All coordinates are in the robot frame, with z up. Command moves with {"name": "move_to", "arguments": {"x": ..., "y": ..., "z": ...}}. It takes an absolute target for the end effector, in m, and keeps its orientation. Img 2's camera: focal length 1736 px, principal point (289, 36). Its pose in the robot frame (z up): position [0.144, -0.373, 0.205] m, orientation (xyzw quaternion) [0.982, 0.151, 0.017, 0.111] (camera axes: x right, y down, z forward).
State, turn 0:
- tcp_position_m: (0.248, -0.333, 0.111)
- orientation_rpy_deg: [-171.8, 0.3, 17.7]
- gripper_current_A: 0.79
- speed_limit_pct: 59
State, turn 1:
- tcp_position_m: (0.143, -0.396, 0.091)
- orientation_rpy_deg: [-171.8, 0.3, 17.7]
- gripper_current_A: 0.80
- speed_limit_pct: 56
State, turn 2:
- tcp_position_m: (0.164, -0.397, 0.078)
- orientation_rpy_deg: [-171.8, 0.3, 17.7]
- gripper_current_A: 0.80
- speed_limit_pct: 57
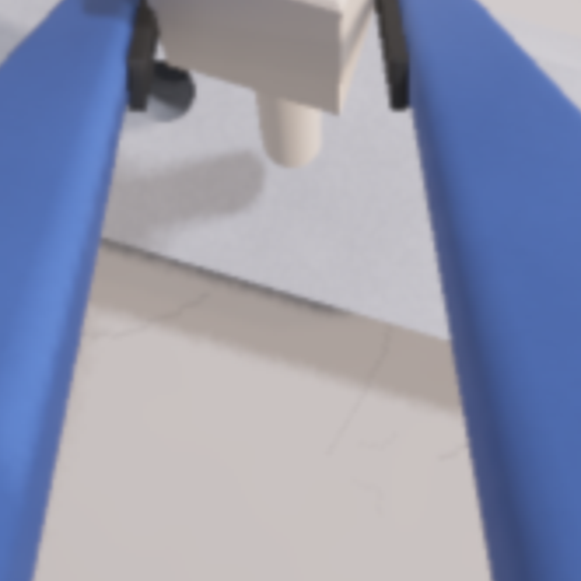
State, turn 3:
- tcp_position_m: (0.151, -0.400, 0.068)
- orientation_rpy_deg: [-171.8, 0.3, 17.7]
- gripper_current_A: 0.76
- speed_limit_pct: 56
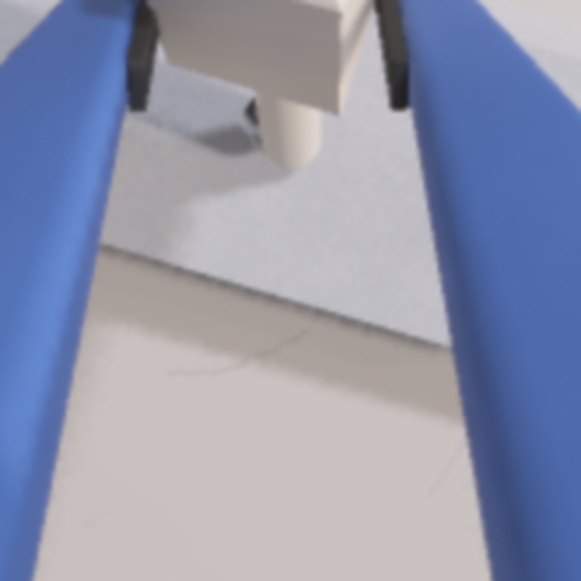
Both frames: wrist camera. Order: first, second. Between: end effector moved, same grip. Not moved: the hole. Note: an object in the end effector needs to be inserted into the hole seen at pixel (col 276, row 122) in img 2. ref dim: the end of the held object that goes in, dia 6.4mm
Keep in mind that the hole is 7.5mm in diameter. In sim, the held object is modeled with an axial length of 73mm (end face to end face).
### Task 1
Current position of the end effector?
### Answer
(0.151, -0.400, 0.068)

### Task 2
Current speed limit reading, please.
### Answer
56%

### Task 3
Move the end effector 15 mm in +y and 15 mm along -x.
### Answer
{"name": "move_to", "arguments": {"x": 0.136, "y": -0.385, "z": 0.068}}

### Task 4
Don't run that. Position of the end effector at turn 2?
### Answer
(0.164, -0.397, 0.078)

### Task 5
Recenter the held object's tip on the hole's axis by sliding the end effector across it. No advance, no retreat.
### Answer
{"name": "move_to", "arguments": {"x": 0.149, "y": -0.399, "z": 0.068}}
